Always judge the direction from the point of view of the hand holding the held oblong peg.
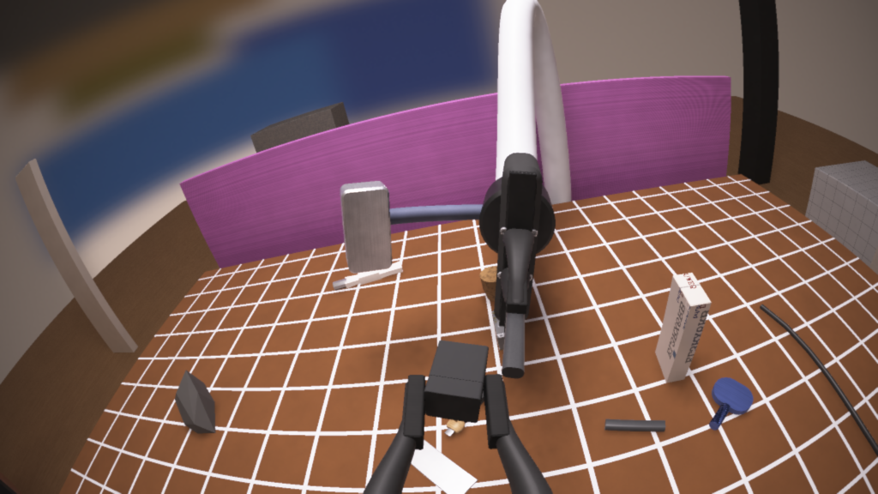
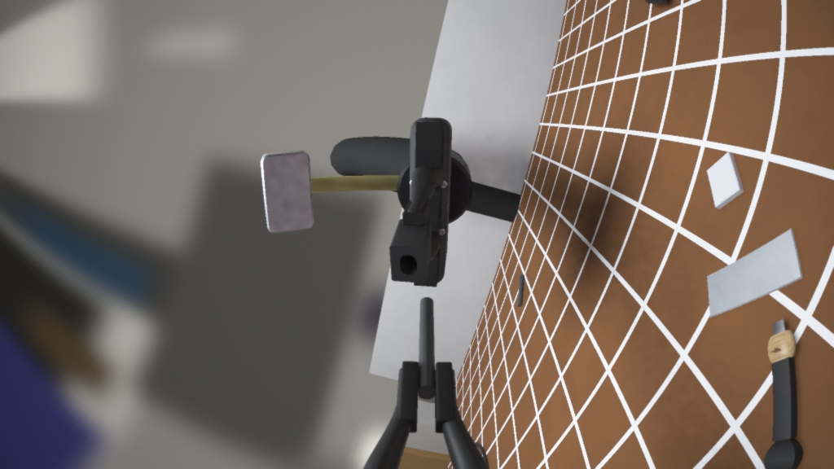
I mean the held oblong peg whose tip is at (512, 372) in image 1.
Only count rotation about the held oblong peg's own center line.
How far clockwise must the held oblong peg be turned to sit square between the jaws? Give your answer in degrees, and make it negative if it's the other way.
+3

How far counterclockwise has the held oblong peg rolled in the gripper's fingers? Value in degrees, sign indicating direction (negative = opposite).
+3
